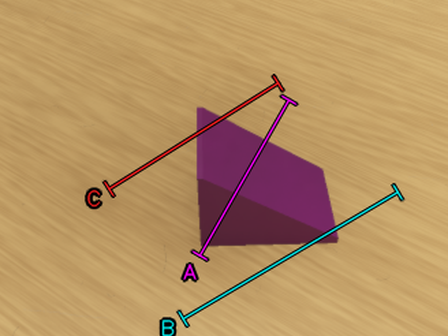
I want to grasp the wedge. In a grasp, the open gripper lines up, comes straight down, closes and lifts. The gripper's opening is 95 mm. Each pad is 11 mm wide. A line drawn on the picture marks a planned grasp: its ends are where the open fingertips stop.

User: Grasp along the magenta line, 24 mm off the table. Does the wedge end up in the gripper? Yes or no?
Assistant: No
